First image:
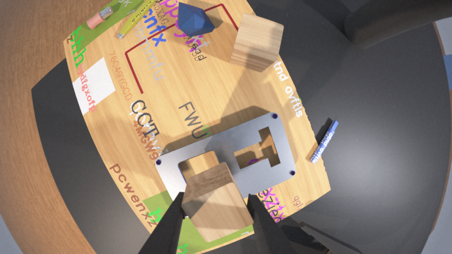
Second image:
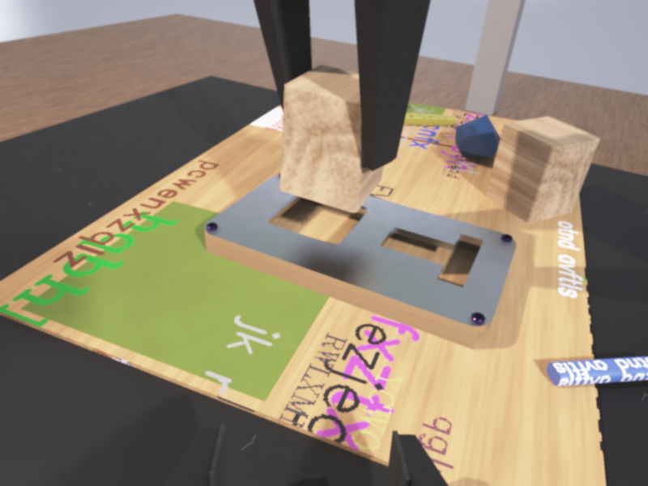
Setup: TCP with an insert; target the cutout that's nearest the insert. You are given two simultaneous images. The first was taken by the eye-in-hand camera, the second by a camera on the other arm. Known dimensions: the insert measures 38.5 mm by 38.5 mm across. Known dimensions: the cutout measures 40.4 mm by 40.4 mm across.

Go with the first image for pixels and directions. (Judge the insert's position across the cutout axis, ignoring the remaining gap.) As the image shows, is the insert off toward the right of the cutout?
Yes

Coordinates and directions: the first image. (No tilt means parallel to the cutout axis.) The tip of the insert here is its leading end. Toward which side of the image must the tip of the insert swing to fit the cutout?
Right

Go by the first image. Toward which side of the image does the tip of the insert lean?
Left

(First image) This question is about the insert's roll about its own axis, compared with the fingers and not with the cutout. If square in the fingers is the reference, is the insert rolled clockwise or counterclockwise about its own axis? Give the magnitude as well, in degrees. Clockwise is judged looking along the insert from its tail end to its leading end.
Counterclockwise, 29°

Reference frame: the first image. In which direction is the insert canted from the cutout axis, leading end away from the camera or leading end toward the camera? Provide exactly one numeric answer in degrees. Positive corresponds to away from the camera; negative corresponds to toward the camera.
1

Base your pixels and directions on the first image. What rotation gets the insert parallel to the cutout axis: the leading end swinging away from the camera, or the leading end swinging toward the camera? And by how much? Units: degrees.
Toward, 1°

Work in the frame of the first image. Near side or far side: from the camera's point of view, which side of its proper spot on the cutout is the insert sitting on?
Far side

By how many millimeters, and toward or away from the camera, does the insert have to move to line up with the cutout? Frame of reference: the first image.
3 mm toward the camera.
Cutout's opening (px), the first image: [202, 174]
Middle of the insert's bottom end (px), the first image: [215, 187]
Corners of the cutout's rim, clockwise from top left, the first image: [177, 163], [213, 150], [227, 183], [193, 196]
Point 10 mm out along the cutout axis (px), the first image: [202, 177]
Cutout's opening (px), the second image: [318, 214]
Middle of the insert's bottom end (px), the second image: [332, 184]
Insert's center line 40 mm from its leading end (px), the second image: [341, 102]
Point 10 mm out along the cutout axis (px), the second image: [319, 198]
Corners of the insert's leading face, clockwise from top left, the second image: [278, 189], [312, 159], [382, 178], [355, 213]
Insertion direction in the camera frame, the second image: [-0.05, 0.83, 0.56]
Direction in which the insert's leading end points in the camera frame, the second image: [-0.09, 0.81, 0.58]
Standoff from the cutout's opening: 25 mm
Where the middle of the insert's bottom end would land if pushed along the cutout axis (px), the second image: [329, 227]
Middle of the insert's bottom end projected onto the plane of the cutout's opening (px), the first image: [214, 177]

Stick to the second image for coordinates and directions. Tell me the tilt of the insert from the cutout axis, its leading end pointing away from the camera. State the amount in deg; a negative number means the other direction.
2

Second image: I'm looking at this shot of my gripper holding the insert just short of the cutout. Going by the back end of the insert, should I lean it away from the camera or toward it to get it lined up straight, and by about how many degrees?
Away from the camera, 2°
